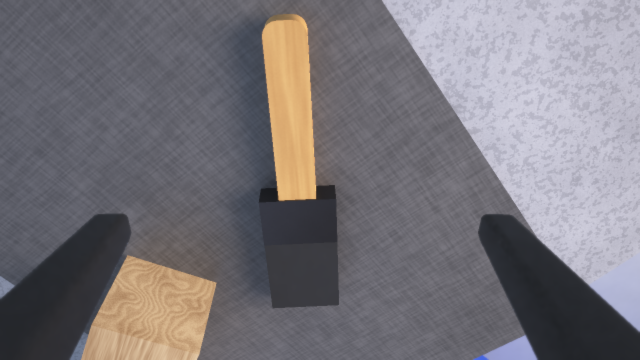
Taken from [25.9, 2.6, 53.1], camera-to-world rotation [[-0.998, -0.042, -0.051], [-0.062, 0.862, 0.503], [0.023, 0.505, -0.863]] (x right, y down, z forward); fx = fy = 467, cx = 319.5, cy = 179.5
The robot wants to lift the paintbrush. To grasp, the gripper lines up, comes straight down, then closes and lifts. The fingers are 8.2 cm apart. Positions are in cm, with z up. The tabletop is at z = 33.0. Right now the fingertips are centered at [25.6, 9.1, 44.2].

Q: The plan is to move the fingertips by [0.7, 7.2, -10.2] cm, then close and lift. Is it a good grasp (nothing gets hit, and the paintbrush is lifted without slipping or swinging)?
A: Yes.

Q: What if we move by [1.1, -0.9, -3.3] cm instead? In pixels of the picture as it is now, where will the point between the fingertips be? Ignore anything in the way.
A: [268, 129]

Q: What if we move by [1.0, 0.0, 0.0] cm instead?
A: [265, 223]
